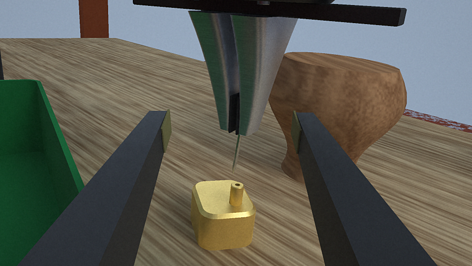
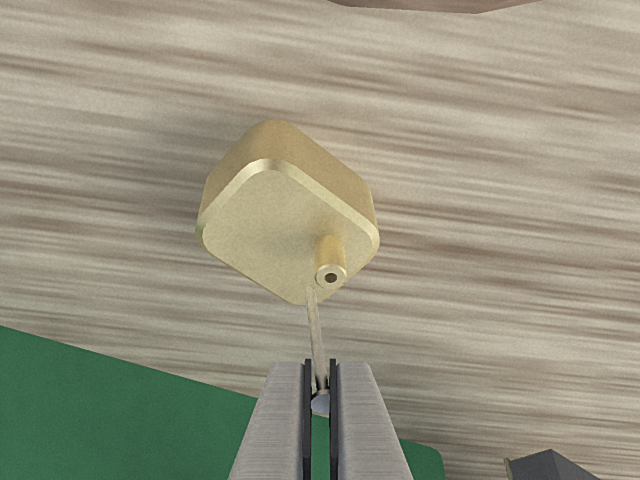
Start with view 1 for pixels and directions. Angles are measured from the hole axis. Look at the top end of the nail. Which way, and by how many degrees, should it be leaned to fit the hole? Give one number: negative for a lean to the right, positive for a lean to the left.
+4°
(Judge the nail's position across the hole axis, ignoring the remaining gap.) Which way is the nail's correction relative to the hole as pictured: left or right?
Right
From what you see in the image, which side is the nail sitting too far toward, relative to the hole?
The left
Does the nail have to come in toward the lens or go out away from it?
in
